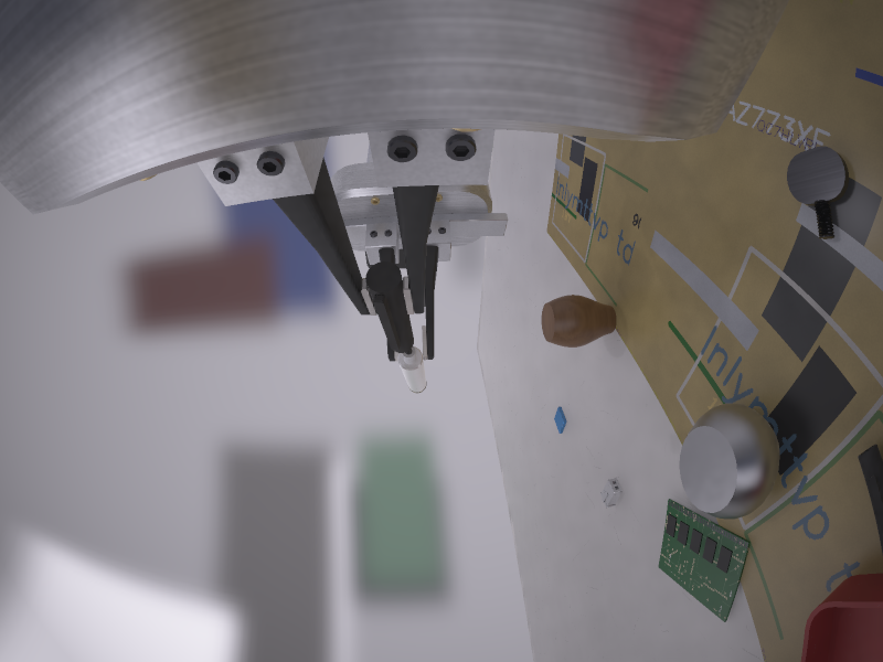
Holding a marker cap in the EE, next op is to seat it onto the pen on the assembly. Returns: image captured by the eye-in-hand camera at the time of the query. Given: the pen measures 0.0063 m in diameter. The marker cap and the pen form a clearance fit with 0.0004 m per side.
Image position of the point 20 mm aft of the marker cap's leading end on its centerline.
[395, 320]
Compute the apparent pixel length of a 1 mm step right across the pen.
2.5
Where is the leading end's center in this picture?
[401, 341]
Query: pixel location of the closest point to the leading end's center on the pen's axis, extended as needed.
[406, 341]
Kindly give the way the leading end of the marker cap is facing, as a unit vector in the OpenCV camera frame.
[0.00, 0.38, 0.93]
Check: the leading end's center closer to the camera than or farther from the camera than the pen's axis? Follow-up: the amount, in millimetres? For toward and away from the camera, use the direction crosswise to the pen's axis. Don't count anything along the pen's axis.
0.5 mm farther
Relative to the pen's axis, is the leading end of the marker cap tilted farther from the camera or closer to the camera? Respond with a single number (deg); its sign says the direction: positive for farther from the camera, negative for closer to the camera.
-4
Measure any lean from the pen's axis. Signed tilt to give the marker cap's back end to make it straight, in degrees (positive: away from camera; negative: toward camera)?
-4°
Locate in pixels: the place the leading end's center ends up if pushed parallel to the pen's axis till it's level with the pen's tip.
[403, 345]
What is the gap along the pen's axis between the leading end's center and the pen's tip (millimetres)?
6.1
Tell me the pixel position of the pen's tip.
[407, 346]
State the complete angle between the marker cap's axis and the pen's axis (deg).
4
